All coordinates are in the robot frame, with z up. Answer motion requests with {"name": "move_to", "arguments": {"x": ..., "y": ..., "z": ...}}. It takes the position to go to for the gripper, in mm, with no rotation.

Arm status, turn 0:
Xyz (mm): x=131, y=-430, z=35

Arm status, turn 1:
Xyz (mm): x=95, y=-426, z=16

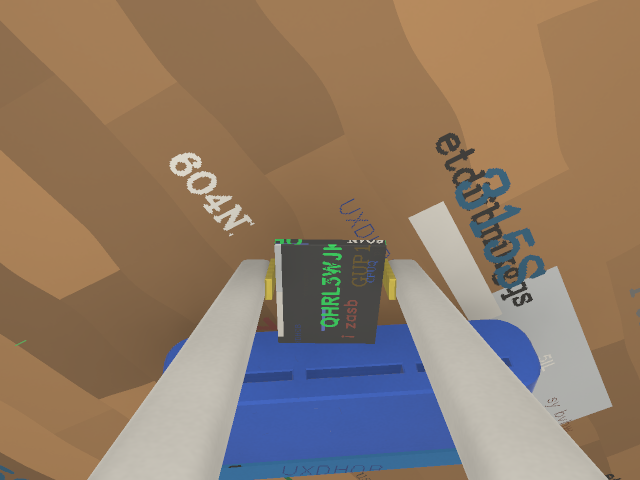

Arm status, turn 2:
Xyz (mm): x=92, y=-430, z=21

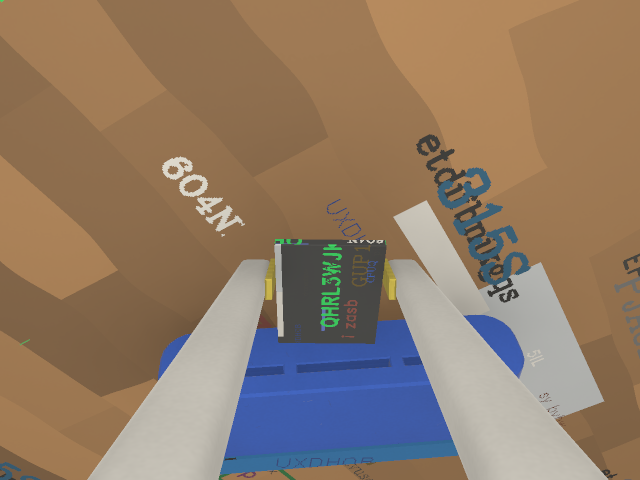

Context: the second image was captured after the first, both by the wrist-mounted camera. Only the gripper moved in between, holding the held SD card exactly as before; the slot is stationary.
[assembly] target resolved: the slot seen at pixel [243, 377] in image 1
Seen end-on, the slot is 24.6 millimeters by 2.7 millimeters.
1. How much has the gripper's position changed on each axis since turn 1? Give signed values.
x=-3, y=-4, z=5

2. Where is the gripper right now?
x=92, y=-430, z=21
